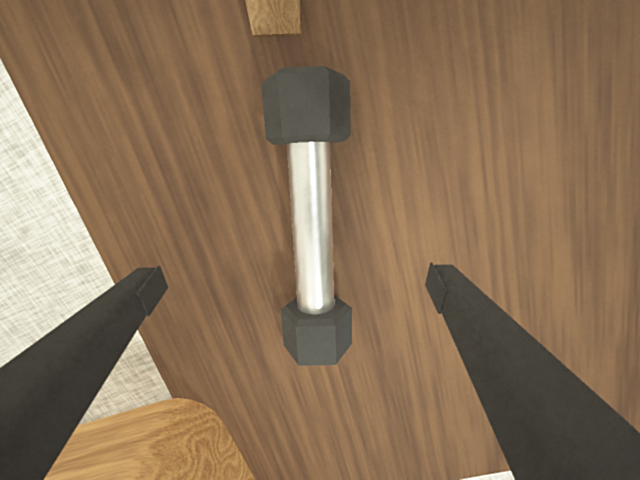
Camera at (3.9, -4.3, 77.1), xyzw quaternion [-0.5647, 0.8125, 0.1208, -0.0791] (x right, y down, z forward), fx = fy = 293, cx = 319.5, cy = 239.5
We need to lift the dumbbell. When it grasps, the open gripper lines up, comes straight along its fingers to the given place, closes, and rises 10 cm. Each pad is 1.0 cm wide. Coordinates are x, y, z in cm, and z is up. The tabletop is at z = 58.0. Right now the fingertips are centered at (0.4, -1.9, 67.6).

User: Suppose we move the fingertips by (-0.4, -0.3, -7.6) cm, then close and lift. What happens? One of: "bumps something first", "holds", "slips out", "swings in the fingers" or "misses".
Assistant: holds
